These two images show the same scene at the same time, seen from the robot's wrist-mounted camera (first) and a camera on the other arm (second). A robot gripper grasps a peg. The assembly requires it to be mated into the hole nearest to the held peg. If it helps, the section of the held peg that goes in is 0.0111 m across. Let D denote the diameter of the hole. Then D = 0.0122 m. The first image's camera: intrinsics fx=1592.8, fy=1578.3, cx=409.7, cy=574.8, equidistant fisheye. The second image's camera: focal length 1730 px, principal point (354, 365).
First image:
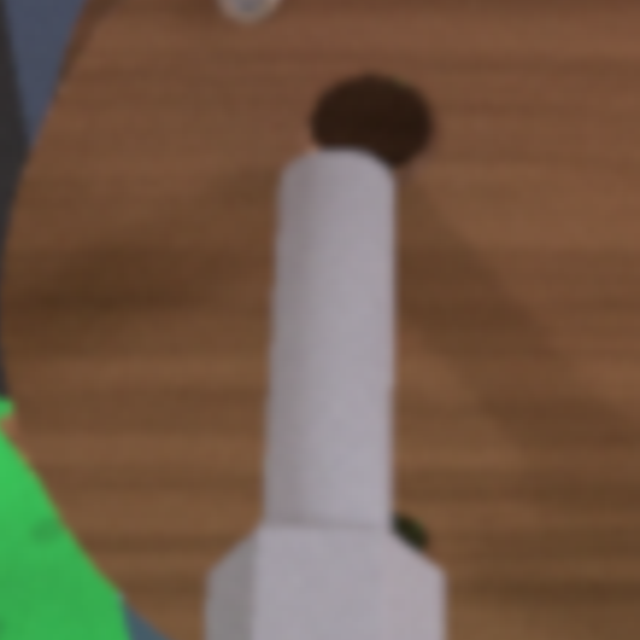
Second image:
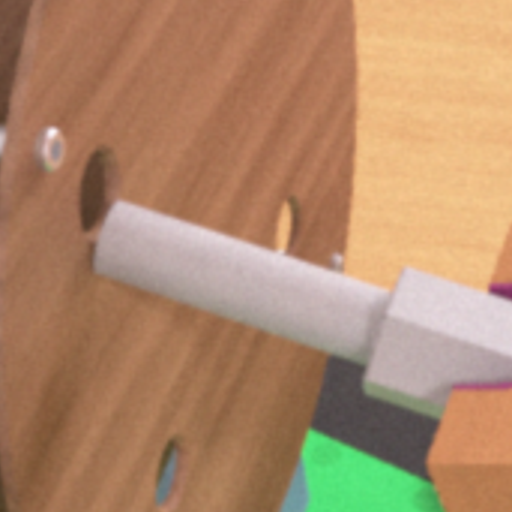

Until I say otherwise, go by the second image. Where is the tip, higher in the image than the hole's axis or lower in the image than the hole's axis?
Lower
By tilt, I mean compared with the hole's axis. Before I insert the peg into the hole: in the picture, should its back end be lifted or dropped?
Lifted
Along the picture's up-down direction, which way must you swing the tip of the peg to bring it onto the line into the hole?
Downward
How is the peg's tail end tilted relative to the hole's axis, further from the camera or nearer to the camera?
Further
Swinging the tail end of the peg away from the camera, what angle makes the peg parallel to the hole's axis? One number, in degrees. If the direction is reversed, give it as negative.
-11
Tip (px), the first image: (336, 186)
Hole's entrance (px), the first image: (370, 134)
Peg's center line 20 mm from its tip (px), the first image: (331, 352)
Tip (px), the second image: (108, 237)
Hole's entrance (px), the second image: (100, 193)
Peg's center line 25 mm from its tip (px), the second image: (270, 291)
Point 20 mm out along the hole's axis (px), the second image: (229, 209)
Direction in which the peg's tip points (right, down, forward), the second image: [-0.94, -0.32, 0.08]
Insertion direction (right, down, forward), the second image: [-0.95, -0.14, 0.27]
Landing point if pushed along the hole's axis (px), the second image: (98, 235)
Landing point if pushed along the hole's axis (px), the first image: (337, 177)
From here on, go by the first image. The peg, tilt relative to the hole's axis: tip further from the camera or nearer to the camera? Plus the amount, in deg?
Nearer, 15°
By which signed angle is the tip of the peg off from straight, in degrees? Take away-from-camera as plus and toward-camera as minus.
-15°
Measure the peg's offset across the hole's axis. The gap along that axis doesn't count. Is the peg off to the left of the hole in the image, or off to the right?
It's off to the left.
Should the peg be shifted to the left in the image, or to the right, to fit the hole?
It should be shifted to the right.
